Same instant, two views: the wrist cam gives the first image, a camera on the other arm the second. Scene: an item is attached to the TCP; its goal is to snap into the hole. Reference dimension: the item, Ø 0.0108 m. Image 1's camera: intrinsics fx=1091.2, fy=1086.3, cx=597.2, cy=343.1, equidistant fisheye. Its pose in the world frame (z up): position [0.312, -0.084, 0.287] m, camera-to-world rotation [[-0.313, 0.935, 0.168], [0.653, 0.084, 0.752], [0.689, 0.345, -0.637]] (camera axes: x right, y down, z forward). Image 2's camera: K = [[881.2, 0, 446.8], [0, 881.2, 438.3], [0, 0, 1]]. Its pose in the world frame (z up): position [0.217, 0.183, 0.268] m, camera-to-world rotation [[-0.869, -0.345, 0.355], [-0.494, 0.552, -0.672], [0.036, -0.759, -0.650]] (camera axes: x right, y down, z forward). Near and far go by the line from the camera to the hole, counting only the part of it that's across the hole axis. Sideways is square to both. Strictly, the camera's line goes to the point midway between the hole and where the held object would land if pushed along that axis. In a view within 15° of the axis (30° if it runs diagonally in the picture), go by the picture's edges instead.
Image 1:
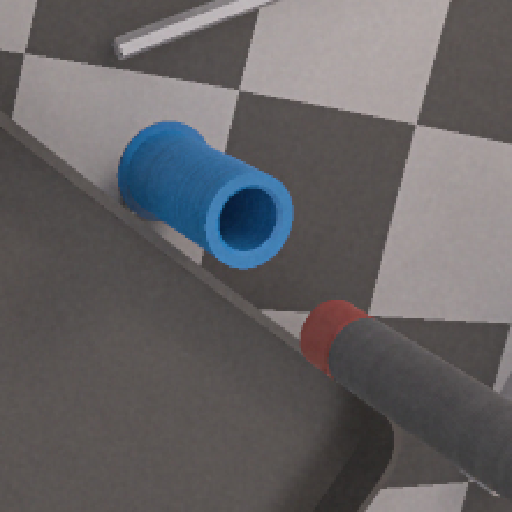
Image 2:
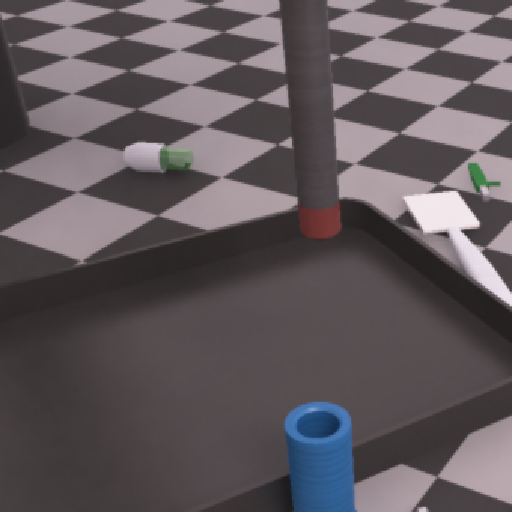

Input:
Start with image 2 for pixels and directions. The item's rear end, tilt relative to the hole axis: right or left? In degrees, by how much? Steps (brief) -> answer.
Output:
Leading end at (320, 232)
50 mm back along its center line: (305, 35)
If it were straight, that would be at (308, 34)
The difference has a component of 2.8 px left
At about 4.37 px/mm, that's 2.8 / 4.37 = 0.6 mm
Its rear end leans asin(0.6 / 50) = 1° that way, so its leading end points right
Answer: 1° left
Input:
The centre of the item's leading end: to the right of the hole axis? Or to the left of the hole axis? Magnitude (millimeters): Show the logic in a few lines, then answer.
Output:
Leading end at (320, 232), hole at (317, 422)
Gap along the axis ≈ 54.5 mm
Pushed straight in, it lands at (330, 393)
Its miss has a component of 15.1 px right
Scale that way ≈ 3.34 px/mm
Offset = 15.1 / 3.34 = 4.5 mm
Answer: 4.5 mm right
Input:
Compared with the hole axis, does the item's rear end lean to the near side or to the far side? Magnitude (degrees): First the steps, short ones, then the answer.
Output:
Leading end at (320, 232)
50 mm back along its center line: (305, 35)
If it were straight, that would be at (308, 34)
The difference has a component of 0.4 px to the near side
At about 1.32 px/mm, that's 0.4 / 1.32 = 0.3 mm
Its rear end leans asin(0.3 / 50) = 0° that way
Answer: 0°
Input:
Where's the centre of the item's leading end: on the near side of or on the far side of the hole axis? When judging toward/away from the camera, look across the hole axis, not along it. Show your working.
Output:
Image 2: leading end at (320, 232), hole at (317, 422)
Image 1: leading end at (327, 331), hole at (250, 220)
Let g be the gap along the axis, d the offset away from image 2's camera, and s the offset to the right in image 2
s ≈ 4.5 mm
In image 2 it looks 50.8 mm out along the axis: 0.77 g + 0.63 d - 0.01 s = 50.8
In image 1 it looks 18.4 mm out along the axis: 0.52 g - 0.49 d - 0.7 s = 18.4
Solving: g = 54.6 mm, d = 14.0 mm
Answer: Far side
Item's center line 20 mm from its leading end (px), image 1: (402, 380)
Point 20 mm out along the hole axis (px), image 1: (299, 249)
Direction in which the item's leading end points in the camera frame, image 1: [-0.70, -0.35, 0.63]
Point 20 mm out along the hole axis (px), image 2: (313, 367)
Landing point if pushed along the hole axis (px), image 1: (183, 234)
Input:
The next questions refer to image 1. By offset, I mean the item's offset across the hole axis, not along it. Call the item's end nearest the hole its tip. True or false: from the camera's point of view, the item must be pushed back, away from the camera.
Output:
True
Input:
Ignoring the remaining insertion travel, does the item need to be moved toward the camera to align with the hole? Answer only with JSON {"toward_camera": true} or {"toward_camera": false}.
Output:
{"toward_camera": false}
